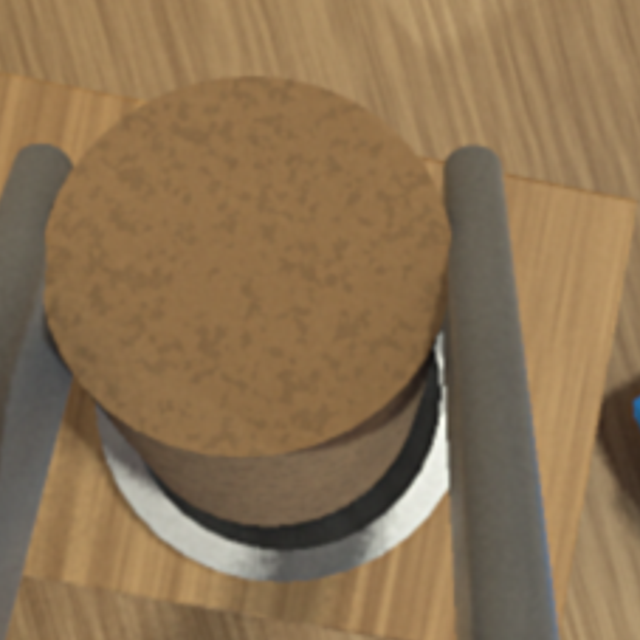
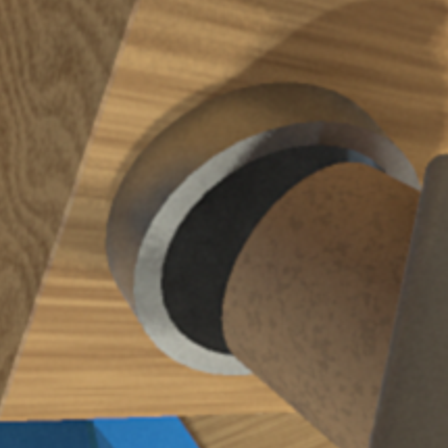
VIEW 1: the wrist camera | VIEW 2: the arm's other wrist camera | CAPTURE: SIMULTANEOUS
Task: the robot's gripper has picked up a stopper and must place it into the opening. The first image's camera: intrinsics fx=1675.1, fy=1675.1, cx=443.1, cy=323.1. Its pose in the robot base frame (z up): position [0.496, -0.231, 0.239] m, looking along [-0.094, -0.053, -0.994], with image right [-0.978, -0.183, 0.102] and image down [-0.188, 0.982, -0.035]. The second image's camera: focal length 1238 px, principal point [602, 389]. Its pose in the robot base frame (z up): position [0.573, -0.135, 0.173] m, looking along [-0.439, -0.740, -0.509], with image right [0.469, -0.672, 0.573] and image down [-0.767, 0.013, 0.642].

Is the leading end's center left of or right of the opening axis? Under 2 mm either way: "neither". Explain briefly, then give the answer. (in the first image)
Leading end at [272, 383], opening at [286, 393]
Gap along the axis ≈ 5.0 mm
Pushed straight in, it lands at [272, 383]
Its miss has a component of 13.4 px left
Scale that way ≈ 9.11 px/mm
Offset = 13.4 / 9.11 = 1.5 mm
Answer: neither
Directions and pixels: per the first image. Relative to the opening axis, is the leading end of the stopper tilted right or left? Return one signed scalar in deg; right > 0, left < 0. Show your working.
Leading end at [272, 383]
30 mm back along its center line: [252, 282]
If it were straight, that would be at [273, 384]
The difference has a component of 20.7 px left
At about 11.17 px/mm, that's 20.7 / 11.17 = 1.9 mm
Its tail end leans asin(1.9 / 30) = 4° that way, so its leading end points right
Answer: 4
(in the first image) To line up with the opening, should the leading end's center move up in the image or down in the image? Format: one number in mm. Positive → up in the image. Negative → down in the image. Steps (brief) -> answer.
Leading end at [272, 383], opening at [286, 393]
Gap along the axis ≈ 5.0 mm
Pushed straight in, it lands at [272, 383]
Its miss has a component of 9.4 px up in the image
Scale that way ≈ 9.07 px/mm
Offset = 9.4 / 9.07 = 1.0 mm
Answer: -1.0
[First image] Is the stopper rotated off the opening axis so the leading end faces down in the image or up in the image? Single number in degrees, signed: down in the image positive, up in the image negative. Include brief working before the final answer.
Leading end at [272, 383]
30 mm back along its center line: [252, 282]
If it were straight, that would be at [273, 384]
The difference has a component of 102.5 px up in the image
At about 11.11 px/mm, that's 102.5 / 11.11 = 9.2 mm
Its tail end leans asin(9.2 / 30) = 18° that way, so its leading end points down in the image
Answer: 18
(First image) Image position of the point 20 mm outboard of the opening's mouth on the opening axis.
[287, 394]
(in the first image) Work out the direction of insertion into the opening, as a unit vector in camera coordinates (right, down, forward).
[-0.10, 0.03, 0.99]
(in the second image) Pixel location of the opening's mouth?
[287, 256]
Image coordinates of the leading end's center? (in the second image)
[314, 268]
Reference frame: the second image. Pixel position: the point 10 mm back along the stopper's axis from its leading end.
[369, 306]
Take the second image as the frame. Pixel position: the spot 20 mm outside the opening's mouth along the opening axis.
[358, 349]
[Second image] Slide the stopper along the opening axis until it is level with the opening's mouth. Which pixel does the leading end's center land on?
[297, 246]
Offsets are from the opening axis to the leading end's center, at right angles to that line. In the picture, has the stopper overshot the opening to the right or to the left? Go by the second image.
It has overshot to the right.
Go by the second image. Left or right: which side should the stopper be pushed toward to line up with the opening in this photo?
left
